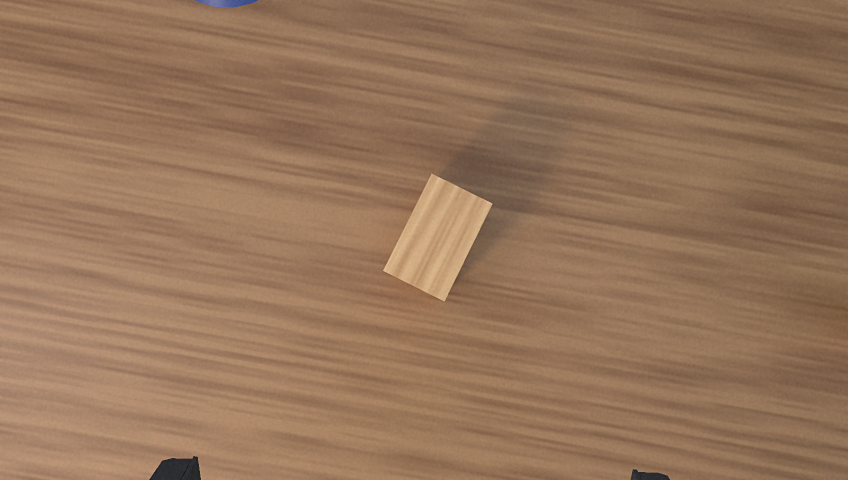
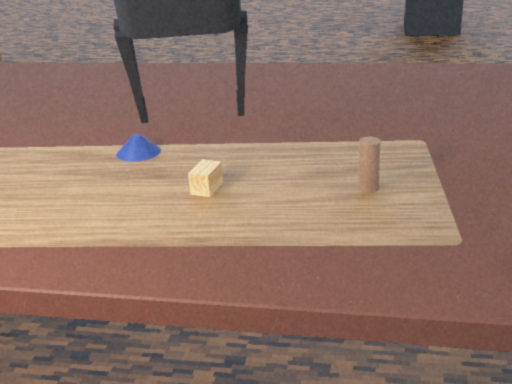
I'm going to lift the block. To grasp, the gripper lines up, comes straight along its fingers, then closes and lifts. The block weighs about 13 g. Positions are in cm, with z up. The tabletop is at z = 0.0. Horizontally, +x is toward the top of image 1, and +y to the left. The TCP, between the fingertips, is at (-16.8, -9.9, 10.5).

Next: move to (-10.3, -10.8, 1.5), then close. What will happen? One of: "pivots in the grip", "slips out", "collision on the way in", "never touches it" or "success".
success

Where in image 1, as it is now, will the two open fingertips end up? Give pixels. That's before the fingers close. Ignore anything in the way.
(323, 203) and (565, 211)
